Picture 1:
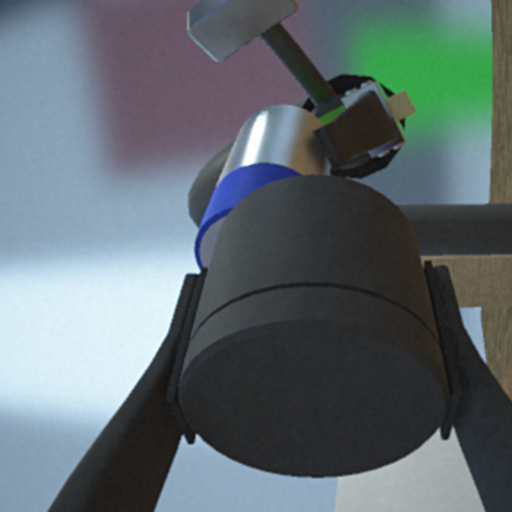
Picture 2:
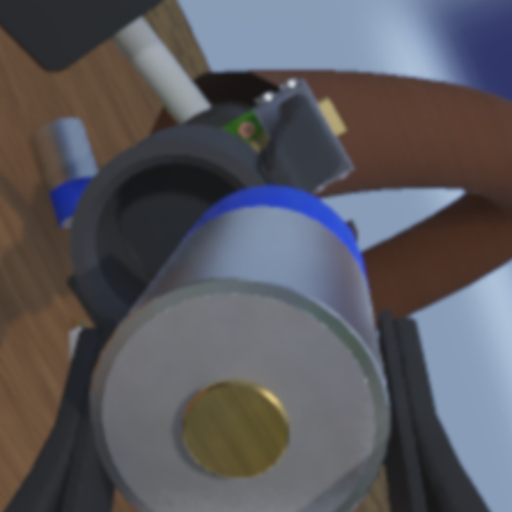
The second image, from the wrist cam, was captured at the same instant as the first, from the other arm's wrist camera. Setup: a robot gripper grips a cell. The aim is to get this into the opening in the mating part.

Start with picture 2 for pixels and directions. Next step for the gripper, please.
Swing the cell's rear end 3 degrees right, pivoting on its tip. Move the cell 19 mm left and 1 mm up in the image. Then guide it straight in.
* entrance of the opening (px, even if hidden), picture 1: [316, 264]
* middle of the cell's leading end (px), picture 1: [256, 260]
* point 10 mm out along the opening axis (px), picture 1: [317, 236]
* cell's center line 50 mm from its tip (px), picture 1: [280, 162]
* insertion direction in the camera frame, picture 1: [0.00, 0.67, -0.74]
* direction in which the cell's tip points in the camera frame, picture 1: [-0.04, 0.70, -0.72]
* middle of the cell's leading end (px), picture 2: [271, 276]
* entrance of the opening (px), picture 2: [174, 247]
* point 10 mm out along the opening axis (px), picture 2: [168, 259]
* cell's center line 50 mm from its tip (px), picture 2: [245, 387]
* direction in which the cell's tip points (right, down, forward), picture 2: [0.09, -0.35, 0.93]
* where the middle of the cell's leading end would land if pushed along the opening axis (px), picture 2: [272, 255]
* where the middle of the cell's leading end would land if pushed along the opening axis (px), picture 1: [249, 304]
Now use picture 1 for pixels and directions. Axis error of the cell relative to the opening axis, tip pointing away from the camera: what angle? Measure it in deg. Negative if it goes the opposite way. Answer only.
2
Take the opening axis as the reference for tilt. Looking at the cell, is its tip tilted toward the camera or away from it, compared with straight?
away
